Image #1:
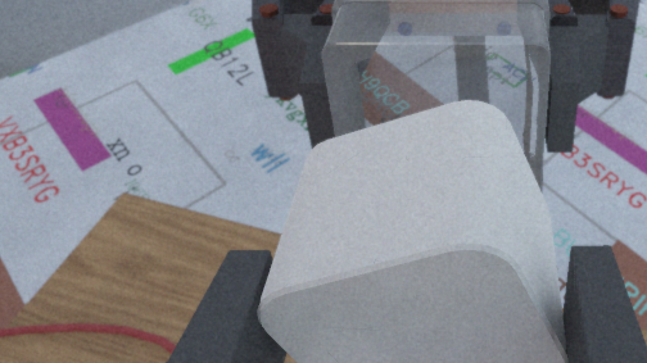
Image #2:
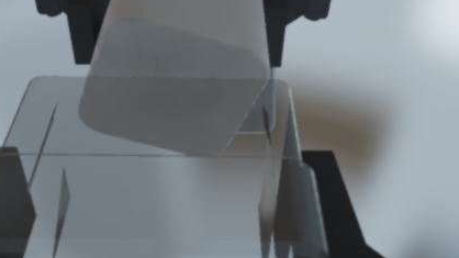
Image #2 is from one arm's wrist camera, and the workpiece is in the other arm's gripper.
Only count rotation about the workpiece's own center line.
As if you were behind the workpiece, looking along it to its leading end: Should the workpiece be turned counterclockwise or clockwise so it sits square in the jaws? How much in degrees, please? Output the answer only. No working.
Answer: 20 deg clockwise
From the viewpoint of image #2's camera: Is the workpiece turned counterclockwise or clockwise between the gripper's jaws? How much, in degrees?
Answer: 20 deg clockwise
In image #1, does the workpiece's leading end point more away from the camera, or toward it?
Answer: away
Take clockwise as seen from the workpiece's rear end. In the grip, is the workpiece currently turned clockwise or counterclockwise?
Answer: counterclockwise
